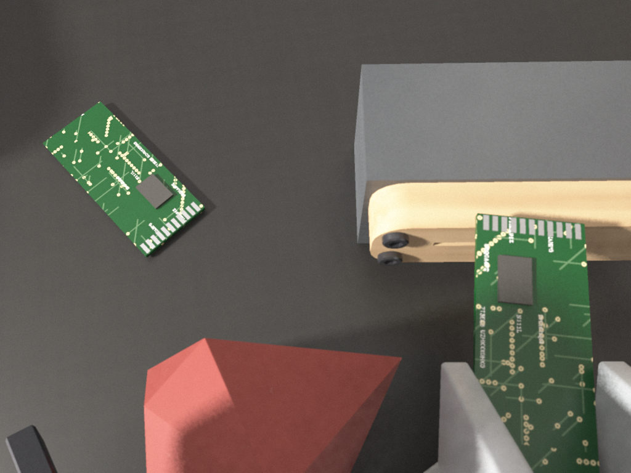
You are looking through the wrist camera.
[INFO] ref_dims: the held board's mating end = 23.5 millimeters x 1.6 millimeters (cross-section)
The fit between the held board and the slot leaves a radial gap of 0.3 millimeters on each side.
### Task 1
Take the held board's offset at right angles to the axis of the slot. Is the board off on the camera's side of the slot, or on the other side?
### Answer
the camera's side
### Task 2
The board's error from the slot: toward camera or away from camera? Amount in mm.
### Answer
Toward camera, 15.9 mm.
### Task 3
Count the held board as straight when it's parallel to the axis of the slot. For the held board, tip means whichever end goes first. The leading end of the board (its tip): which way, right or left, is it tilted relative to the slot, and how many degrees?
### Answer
Right, 7°
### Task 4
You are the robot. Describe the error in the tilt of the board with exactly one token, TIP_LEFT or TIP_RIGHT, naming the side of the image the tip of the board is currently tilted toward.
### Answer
TIP_RIGHT
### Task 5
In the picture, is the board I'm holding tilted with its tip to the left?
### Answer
No
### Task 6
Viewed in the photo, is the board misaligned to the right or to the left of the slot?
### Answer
Right
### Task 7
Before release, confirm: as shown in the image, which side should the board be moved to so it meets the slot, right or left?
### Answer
Left
